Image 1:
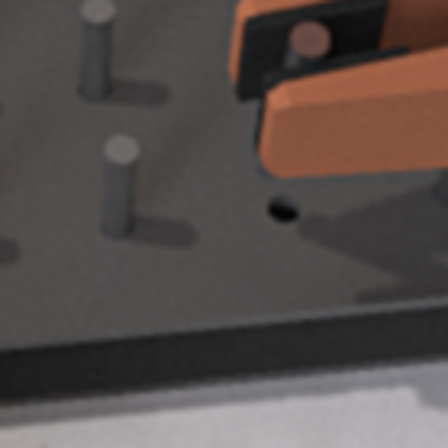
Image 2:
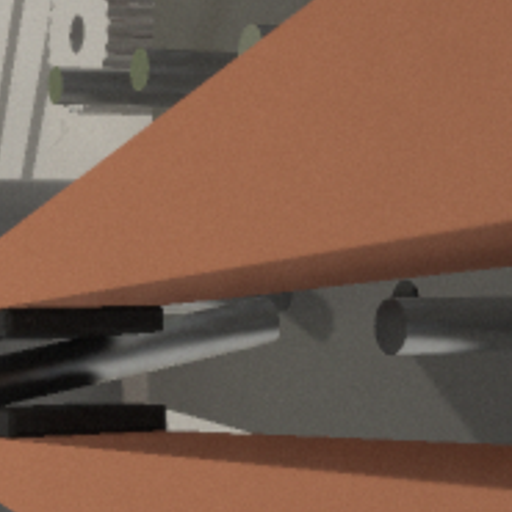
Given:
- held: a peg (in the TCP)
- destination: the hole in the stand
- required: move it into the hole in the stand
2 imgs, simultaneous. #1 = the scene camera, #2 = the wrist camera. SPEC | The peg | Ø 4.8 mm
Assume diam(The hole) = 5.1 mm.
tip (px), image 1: (271, 164)
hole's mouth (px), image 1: (284, 209)
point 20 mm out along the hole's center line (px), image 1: (300, 126)
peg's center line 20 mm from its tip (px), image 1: (291, 98)
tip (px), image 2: (267, 319)
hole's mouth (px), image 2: (405, 304)
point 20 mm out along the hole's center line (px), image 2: (231, 308)
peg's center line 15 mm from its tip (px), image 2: (134, 349)
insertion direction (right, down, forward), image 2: [0.93, -0.04, 0.36]
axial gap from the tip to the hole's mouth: 14 mm
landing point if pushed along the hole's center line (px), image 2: (384, 316)
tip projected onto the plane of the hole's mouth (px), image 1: (261, 219)
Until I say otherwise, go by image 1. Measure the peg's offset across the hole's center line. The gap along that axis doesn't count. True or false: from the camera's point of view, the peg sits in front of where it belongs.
True
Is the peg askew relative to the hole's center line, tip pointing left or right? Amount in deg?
3.3° left
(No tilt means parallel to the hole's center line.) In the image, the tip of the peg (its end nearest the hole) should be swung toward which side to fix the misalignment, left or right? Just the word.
right
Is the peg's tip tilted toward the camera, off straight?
No.
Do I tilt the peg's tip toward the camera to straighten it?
Yes.
